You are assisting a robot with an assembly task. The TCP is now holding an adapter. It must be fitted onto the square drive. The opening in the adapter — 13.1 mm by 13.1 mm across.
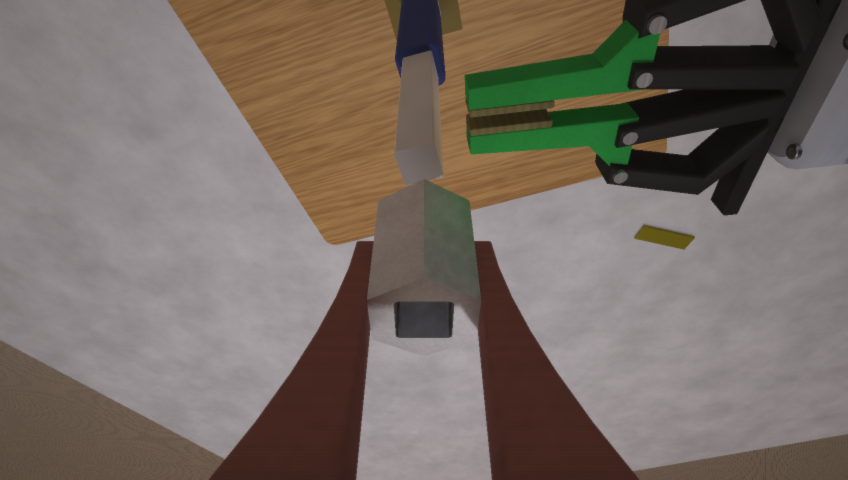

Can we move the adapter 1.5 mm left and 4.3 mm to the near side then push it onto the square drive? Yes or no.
No. Roll the adapter 14.9° counterclockwise, as seen from its rear end. Then make that move, and slide it straight on.
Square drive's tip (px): (419, 164)
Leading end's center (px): (424, 219)
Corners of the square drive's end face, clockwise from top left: (393, 152), (434, 142), (444, 177), (405, 185)
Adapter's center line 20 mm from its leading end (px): (424, 271)
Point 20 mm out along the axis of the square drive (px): (418, 205)
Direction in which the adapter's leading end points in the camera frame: [0.00, -0.68, 0.74]
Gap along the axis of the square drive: 21.0 mm
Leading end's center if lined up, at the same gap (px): (418, 207)
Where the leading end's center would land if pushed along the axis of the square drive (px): (424, 176)
